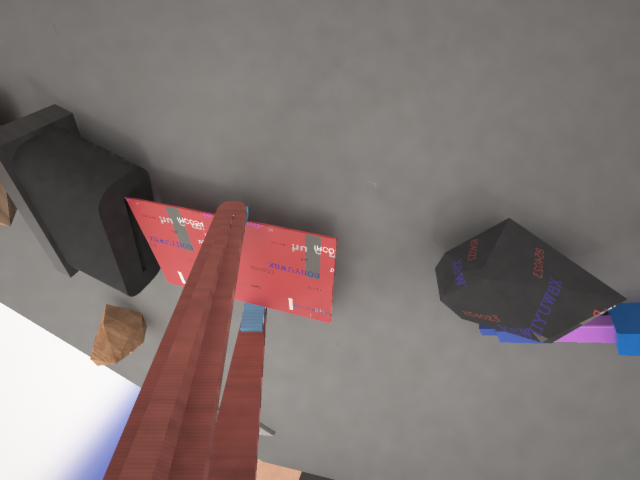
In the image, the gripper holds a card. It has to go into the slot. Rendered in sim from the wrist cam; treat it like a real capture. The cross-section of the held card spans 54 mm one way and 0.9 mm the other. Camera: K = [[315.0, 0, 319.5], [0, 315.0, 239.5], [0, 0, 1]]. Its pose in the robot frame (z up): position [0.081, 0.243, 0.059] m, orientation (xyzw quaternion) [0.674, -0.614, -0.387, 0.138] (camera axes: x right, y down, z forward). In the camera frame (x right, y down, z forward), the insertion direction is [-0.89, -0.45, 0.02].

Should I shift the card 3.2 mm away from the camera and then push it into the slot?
Not yet. Tilt the card's rear end 12.4° down in the image and 13.1° away from the camera, pivoting on its tip. Roll it 2.1° counterclockwise, as seen from its rear end. Then make that move, and push it straight in.
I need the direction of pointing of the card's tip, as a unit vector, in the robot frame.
[0.07, 0.99, 0.09]
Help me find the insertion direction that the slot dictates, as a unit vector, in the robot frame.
[0.36, 0.93, 0.00]
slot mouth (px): (137, 239)
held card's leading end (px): (149, 245)
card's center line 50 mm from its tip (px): (251, 268)
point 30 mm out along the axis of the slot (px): (193, 268)
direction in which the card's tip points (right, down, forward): [-0.96, -0.19, 0.18]
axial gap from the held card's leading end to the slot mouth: 8.1 mm
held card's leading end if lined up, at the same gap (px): (152, 247)
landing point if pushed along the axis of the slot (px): (134, 237)
